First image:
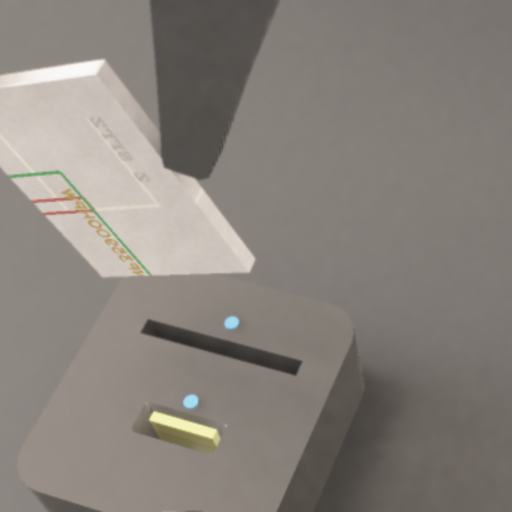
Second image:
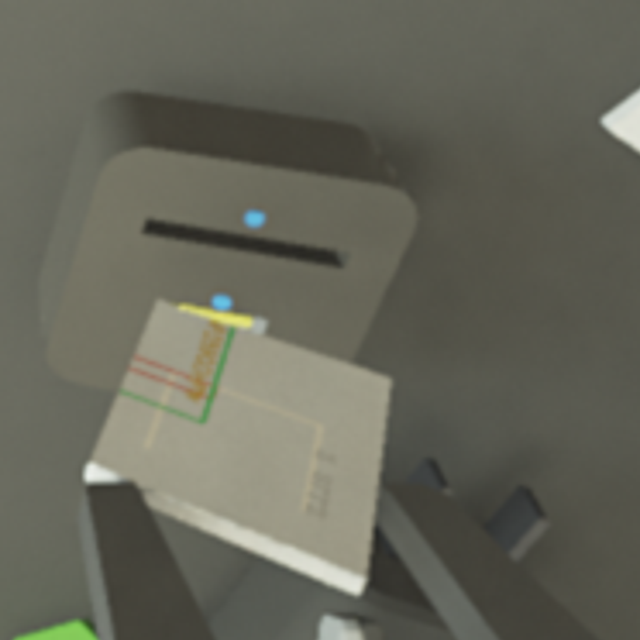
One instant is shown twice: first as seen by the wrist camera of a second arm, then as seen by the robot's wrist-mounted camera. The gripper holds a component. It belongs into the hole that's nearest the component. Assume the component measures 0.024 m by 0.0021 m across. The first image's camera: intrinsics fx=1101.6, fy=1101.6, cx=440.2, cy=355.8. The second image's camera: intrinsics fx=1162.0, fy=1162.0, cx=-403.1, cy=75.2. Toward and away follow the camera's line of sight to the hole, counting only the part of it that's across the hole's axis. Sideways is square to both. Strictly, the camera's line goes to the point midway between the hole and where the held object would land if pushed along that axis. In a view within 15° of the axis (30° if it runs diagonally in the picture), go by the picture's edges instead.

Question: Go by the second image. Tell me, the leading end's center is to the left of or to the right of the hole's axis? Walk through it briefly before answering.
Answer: Leading end at (267, 343), hole at (244, 243)
Gap along the axis ≈ 19.1 mm
Pushed straight in, it lands at (230, 246)
Its miss has a component of 14.0 px to the left
Scale that way ≈ 8.59 px/mm
Offset = 14.0 / 8.59 = 1.6 mm
Answer: left

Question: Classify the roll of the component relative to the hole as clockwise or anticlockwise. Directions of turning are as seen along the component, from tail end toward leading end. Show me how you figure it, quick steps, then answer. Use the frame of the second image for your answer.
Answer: Across its leading end, its midline runs from (156, 305) to (388, 385)
Matched to the hole, that would run from (157, 301) to (386, 389)
So it's rolled about 3° anticlockwise
Answer: anticlockwise

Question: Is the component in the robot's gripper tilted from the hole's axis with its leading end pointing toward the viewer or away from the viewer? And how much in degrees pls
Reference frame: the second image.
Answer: 11° away

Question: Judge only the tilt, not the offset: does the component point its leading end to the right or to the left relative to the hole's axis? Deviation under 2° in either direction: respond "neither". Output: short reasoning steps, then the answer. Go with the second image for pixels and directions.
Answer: Leading end at (267, 343)
30 mm back along its center line: (220, 513)
If it were straight, that would be at (345, 554)
The difference has a component of 104.7 px to the left
At about 11.64 px/mm, that's 104.7 / 11.64 = 9.0 mm
Its tail end leans asin(9.0 / 30) = 17° that way, so its leading end points to the right
Answer: right
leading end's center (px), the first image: (177, 269)
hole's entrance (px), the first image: (220, 346)
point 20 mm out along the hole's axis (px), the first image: (188, 262)
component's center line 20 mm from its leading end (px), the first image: (83, 158)
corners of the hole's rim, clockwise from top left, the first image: (147, 318), (302, 360), (295, 375), (139, 333)
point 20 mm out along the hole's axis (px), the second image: (284, 345)
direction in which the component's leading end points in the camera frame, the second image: [0.57, -0.38, 0.73]
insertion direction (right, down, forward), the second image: [0.25, -0.46, 0.85]
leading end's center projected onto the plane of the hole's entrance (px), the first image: (209, 349)
